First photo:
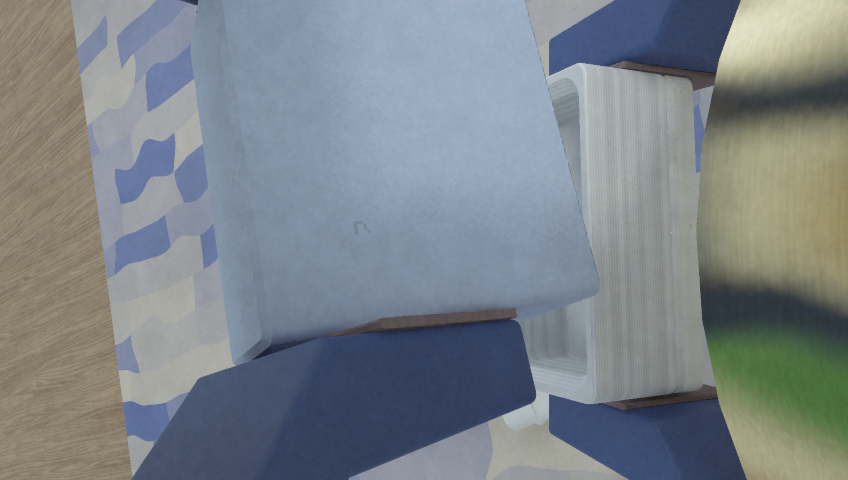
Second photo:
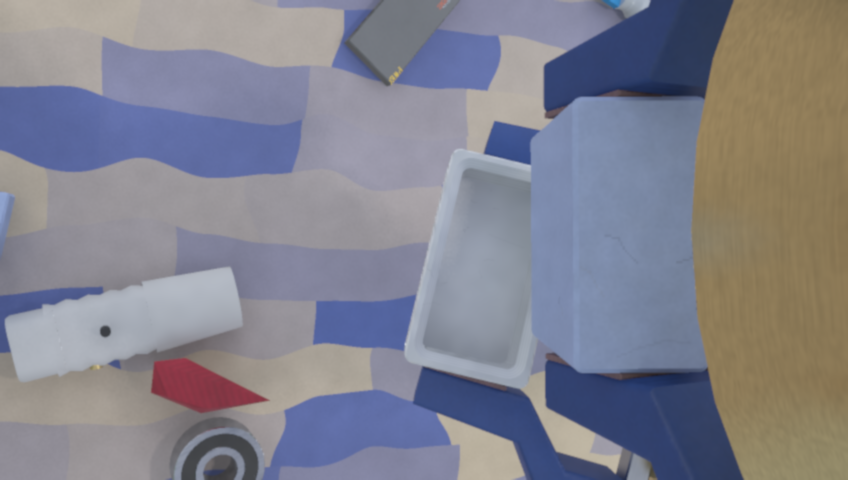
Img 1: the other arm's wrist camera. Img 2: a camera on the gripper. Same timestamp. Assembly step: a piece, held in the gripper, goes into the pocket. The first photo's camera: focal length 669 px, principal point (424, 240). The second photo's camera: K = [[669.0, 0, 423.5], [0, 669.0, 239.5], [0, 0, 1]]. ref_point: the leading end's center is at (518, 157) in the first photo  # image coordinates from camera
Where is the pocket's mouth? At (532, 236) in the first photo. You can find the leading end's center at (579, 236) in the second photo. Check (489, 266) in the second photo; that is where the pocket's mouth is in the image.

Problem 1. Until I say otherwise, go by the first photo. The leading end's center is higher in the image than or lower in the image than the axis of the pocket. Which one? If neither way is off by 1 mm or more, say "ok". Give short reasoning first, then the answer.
Leading end at (518, 157), pocket at (532, 236)
Gap along the axis ≈ 13.1 mm
Pushed straight in, it lands at (592, 162)
Its miss has a component of 75.7 px toward the top of the picture
Scale that way ≈ 6.28 px/mm
Offset = 75.7 / 6.28 = 12.1 mm
Answer: higher

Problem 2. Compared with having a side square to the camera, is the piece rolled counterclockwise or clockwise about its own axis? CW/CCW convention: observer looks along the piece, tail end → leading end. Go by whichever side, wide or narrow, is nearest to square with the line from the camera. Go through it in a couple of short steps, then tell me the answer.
Across its leading end, its midline runs from (485, 24) to (554, 304)
Square to the camera, that would run from (515, 1) to (521, 305)
So it's rolled about 22° counterclockwise
Answer: counterclockwise

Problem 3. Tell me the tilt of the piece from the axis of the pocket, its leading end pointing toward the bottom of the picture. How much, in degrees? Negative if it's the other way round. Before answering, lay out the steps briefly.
Leading end at (518, 157)
30 mm back along its center line: (311, 165)
If it were straight, that would be at (310, 143)
The difference has a component of 21.6 px toward the bottom of the picture
At about 8.29 px/mm, that's 21.6 / 8.29 = 2.6 mm
Its tail end leans asin(2.6 / 30) = 5° that way, so its leading end points toward the top of the picture
Answer: -5

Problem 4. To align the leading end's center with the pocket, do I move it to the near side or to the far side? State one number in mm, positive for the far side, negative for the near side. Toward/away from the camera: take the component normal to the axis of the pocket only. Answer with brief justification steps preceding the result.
Leading end at (518, 157), pocket at (532, 236)
Gap along the axis ≈ 13.1 mm
Pushed straight in, it lands at (592, 162)
Its miss has a component of 56.7 px to the near side
Scale that way ≈ 3.83 px/mm
Offset = 56.7 / 3.83 = 14.8 mm
Answer: +14.8

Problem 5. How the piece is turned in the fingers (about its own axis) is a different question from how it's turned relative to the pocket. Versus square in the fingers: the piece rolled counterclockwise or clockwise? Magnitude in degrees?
0°

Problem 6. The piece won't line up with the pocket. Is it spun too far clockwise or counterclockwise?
It's spun 14° too far counterclockwise.

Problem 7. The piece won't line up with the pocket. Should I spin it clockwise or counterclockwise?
Spin it 14° clockwise.
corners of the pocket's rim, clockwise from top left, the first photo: (494, 119), (570, 88), (579, 379), (500, 362)
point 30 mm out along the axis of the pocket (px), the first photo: (366, 235)
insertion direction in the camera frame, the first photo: [0.90, 0.00, 0.43]
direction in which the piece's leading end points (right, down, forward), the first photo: [0.90, -0.09, 0.43]
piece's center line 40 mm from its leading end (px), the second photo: (640, 234)
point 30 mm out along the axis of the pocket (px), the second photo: (509, 259)
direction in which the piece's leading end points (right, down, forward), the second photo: [-0.01, 0.00, 1.00]
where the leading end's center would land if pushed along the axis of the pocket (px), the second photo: (565, 241)

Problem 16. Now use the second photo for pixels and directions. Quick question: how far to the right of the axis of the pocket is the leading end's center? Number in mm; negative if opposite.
+18.1

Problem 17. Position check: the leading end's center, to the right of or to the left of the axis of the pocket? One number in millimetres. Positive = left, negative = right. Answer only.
-18.1

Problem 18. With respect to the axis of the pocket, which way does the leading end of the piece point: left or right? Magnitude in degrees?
right, 1°

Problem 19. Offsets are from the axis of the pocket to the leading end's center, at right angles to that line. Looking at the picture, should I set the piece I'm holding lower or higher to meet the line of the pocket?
lower

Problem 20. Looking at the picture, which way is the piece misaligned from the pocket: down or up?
Up
